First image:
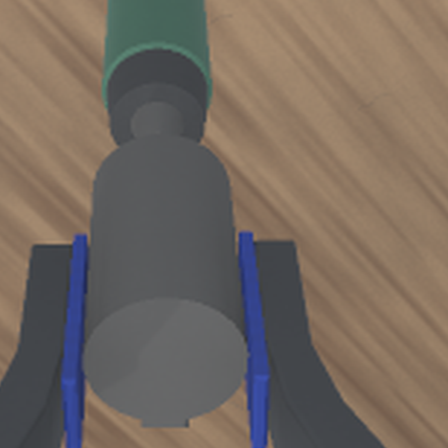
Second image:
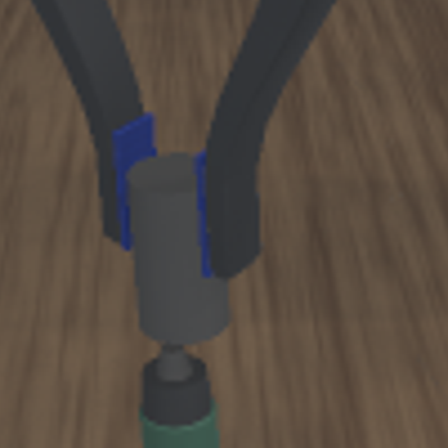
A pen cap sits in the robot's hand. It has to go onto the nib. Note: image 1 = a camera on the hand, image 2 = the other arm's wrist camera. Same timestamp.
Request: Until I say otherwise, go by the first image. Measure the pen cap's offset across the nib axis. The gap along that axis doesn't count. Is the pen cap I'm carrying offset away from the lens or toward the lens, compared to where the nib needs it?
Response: It's offset away from the lens.

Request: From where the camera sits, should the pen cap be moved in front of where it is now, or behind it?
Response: in front

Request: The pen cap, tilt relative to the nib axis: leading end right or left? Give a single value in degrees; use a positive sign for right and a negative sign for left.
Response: -0.3

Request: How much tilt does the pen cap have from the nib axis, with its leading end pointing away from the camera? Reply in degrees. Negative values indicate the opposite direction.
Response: -0.7
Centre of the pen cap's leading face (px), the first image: (161, 190)
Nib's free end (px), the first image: (157, 146)
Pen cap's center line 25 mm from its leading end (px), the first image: (165, 332)
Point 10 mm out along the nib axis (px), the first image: (158, 194)
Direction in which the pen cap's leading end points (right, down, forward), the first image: [-0.03, -0.52, 0.85]
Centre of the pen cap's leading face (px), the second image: (184, 322)
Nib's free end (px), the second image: (172, 347)
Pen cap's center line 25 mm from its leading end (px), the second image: (175, 195)
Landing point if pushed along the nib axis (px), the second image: (185, 335)
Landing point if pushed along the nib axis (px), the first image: (161, 177)
